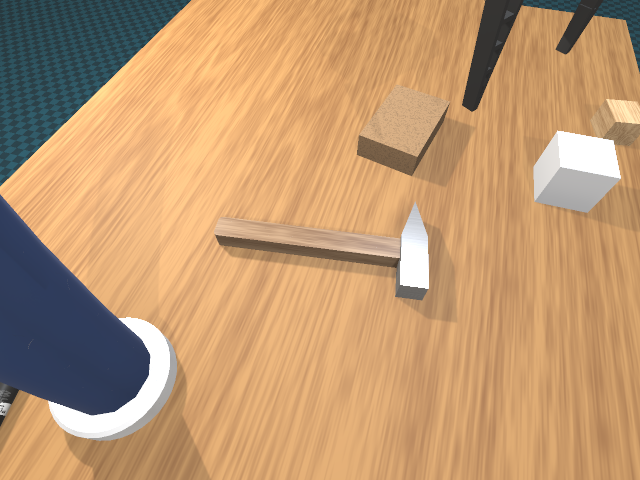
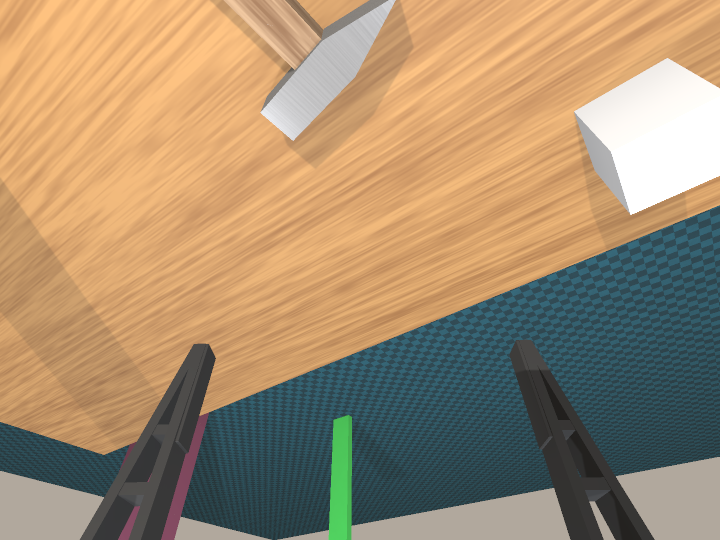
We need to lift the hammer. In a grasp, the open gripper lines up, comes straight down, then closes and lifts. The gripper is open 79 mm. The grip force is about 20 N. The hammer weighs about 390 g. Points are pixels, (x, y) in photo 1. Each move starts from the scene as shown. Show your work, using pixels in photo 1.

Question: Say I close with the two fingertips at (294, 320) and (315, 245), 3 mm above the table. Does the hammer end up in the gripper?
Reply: Way in: a finger hits the hammer at (312, 236).
Answer: No

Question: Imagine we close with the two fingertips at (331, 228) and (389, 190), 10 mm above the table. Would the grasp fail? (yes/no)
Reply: Way in: clear.
Between the pads: nothing. They close 8 mm to the side of it.
Answer: yes
